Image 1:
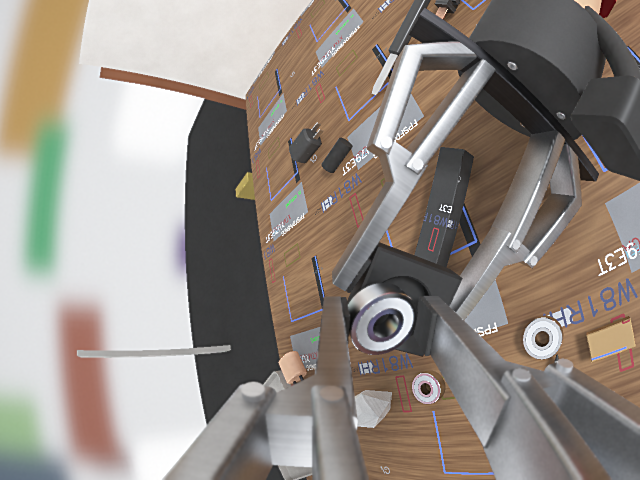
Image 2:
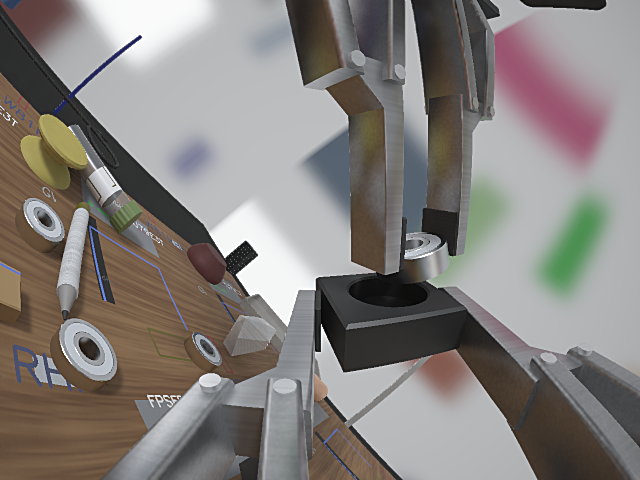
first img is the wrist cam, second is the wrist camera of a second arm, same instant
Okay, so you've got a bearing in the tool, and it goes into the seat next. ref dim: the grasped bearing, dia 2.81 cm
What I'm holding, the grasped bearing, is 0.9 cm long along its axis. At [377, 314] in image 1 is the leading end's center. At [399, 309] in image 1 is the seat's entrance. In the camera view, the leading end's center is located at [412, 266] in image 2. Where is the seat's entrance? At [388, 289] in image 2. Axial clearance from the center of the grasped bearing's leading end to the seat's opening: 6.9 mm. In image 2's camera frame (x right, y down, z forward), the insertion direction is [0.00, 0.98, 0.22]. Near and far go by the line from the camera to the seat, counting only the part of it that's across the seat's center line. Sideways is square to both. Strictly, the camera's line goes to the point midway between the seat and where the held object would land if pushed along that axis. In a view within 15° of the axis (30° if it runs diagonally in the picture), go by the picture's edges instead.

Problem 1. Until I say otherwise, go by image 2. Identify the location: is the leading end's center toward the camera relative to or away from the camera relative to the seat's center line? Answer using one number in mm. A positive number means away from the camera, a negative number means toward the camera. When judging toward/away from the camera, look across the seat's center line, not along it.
7.7
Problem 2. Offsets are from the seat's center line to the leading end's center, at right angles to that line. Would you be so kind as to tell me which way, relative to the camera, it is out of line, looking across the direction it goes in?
Away from the camera
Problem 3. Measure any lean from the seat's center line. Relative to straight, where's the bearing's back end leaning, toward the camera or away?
It's leaning toward the camera.
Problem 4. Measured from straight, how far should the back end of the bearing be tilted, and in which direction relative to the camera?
6°, away from the camera
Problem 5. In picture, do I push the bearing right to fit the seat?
No
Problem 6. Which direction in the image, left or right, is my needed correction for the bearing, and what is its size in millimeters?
Left, 8.2 mm
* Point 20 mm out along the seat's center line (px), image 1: [412, 330]
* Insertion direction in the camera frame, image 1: [0.01, -0.19, 0.98]
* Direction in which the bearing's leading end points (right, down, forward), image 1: [-0.22, -0.28, 0.94]
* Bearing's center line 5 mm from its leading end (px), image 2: [410, 254]
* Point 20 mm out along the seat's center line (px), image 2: [392, 234]
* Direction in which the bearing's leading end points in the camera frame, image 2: [0.25, 0.94, 0.25]
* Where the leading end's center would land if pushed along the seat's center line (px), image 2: [411, 283]
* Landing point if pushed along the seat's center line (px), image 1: [374, 307]
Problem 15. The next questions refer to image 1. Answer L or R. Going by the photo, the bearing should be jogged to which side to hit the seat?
R
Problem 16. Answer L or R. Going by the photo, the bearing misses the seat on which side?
L
